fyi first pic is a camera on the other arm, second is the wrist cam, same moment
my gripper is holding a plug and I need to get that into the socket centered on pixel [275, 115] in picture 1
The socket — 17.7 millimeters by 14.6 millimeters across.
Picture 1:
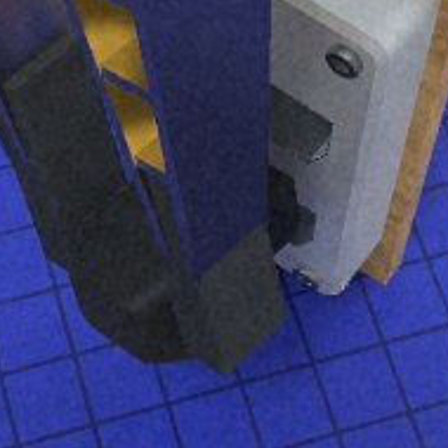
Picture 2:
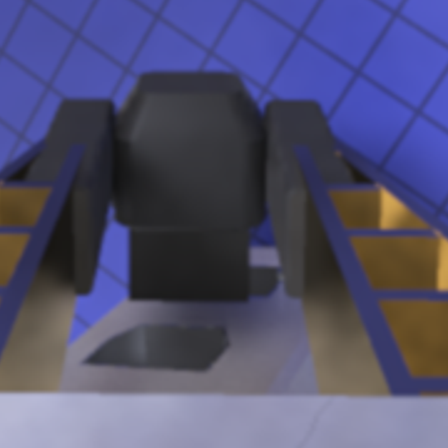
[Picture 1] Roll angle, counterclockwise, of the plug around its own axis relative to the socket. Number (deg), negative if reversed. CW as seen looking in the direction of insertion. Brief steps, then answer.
Across its leading end, its midline runs from [217, 163] to [301, 210]
Matched to the socket, that would run from [216, 150] to [301, 223]
So it's rolled about 20° counterclockwise
Final answer: 20

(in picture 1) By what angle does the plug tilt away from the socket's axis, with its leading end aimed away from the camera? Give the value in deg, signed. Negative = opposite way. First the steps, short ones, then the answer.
If it were straight, the plug would be seen about 66° from end-on
It's seen about 64° from end-on
Its back end leans 66 - 64 = 2° towards the camera, so its leading end points away from the camera
Final answer: 2

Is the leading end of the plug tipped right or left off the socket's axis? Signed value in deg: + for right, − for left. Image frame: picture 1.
9

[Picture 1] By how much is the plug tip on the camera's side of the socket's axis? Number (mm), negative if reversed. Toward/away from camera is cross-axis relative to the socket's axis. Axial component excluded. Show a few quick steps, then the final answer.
Picture 1: leading end at [258, 186], socket at [275, 115]
Picture 2: leading end at [188, 281], socket at [163, 346]
Let g be the gap along the axis, d the offset away from picture 1's camera, and s the offset to the right in picture 1
s ≈ 4.6 mm
In picture 1 it looks 9.7 mm out along the axis: 0.9 g + 0.43 d = 9.7
In picture 2 it looks 4.8 mm across the axis (right is positive): 0.64 d - 0.77 s = 4.8
Solving: g = 4.6 mm, d = 13.0 mm
Final answer: -13.0

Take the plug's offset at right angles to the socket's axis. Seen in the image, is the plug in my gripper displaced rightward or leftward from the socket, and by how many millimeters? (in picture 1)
Rightward, 4.6 mm

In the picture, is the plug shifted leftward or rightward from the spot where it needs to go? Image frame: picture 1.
It's shifted rightward.
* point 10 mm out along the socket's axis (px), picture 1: [234, 165]
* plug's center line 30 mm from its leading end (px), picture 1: [112, 314]
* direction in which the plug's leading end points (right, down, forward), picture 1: [0.69, -0.56, 0.45]
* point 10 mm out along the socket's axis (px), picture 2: [155, 275]
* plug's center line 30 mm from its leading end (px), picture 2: [189, 86]
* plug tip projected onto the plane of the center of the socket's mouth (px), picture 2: [191, 310]
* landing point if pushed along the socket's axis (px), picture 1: [275, 165]

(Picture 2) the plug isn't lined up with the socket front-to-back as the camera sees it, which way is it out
back, away from the camera

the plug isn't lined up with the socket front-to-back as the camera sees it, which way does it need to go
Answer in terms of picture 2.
forward, toward the camera
